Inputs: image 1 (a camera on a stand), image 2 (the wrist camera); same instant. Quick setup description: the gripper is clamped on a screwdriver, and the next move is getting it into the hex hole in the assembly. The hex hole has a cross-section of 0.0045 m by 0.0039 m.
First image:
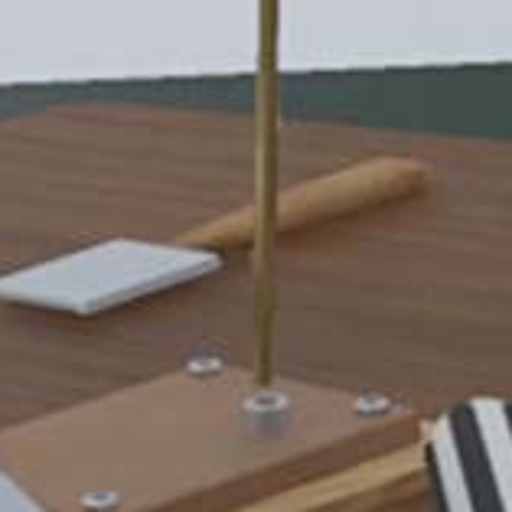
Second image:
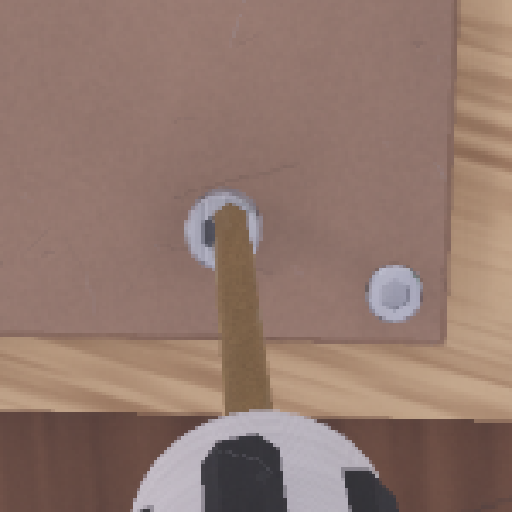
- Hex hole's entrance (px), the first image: [267, 401]
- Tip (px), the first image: [262, 383]
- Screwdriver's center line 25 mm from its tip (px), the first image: [264, 241]
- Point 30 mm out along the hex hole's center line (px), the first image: [247, 228]
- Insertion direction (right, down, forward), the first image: [0.13, 0.98, 0.14]
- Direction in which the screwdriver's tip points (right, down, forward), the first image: [0.02, 0.98, 0.20]
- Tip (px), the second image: [230, 220]
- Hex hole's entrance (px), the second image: [222, 233]
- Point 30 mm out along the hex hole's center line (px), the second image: [210, 283]
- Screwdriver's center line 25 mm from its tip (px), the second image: [237, 293]
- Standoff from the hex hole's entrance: 2.5 mm
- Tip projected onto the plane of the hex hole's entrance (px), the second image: [231, 216]
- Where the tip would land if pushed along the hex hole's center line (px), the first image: [264, 398]
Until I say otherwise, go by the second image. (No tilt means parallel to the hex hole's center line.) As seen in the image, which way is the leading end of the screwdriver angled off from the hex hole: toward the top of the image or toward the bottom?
top
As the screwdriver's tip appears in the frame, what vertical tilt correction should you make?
Tip tilted down
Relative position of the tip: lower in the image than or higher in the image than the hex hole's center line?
Higher
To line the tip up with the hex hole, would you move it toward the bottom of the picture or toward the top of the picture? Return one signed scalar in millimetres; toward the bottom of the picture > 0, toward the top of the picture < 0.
1.6
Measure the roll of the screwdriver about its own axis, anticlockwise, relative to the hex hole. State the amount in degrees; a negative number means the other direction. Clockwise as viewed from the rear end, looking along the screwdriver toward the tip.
4
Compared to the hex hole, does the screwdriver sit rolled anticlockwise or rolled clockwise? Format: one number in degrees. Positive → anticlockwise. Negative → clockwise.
4
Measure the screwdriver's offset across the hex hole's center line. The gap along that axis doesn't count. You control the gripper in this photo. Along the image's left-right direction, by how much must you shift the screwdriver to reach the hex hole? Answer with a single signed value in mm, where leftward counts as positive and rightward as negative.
+0.8 mm
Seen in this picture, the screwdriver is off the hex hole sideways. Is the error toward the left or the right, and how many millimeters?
Toward the right, 0.8 mm
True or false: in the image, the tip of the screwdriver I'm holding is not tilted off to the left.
False
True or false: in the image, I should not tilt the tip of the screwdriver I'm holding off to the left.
True
